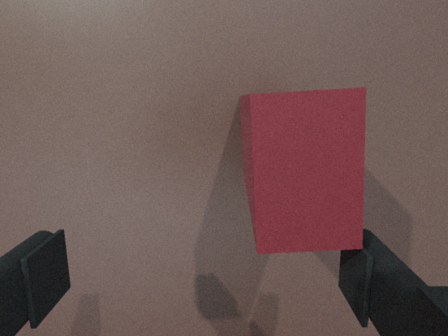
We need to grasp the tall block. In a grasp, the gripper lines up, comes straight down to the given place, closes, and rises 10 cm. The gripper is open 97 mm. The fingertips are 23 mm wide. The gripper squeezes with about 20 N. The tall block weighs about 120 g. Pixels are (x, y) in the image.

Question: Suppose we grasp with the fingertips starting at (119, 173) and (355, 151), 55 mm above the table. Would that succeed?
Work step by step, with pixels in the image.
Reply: Way in: clear.
The fingers overlap it by 45 mm from their tips.
Width at the pads: 37 mm
Once gripped, the pads press on it head-on.
Weight: about 120 g
Center of mass: (281, 148), 3 mm horizontally from the middle of where it's gripped
The pads can hold that.
Answer: Yes
